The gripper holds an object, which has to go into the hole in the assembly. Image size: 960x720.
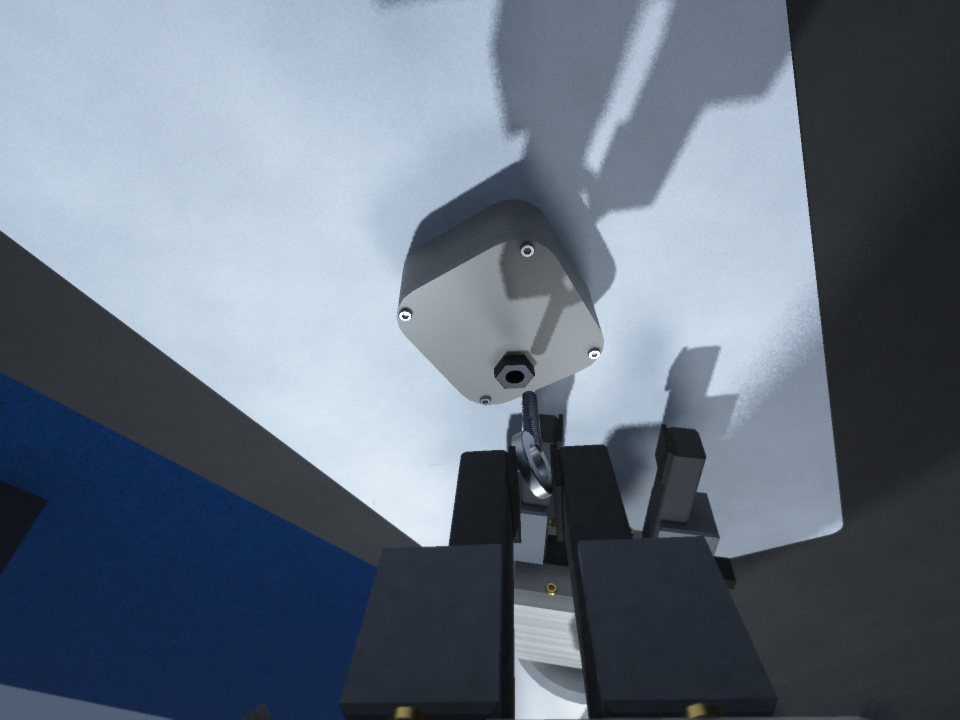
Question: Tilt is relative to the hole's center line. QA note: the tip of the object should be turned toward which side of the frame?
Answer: Left

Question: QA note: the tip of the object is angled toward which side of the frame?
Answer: Right

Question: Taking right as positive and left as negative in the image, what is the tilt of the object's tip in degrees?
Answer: 2°

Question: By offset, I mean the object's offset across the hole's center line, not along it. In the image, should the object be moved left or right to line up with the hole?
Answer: Left

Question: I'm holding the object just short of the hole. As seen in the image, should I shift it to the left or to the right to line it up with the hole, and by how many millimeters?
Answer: To the left, 3.7 mm

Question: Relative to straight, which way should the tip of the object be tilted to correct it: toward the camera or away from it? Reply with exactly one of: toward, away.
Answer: toward

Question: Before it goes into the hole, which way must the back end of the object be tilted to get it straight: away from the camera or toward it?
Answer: The back end must be tilted 18° away from the camera.

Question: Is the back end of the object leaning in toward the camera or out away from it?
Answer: toward
